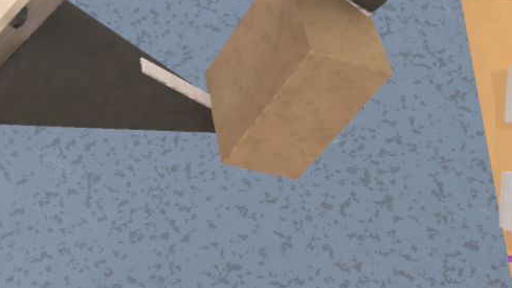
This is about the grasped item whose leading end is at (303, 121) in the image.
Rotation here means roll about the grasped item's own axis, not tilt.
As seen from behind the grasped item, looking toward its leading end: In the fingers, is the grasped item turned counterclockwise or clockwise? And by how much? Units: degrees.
Clockwise, 16°
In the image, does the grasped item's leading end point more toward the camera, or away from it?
Toward
